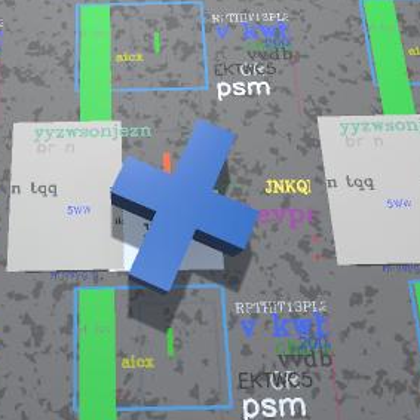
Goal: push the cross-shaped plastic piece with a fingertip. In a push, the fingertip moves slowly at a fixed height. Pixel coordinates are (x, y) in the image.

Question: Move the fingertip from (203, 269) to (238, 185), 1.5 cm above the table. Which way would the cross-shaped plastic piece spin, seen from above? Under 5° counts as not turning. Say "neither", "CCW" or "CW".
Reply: CCW
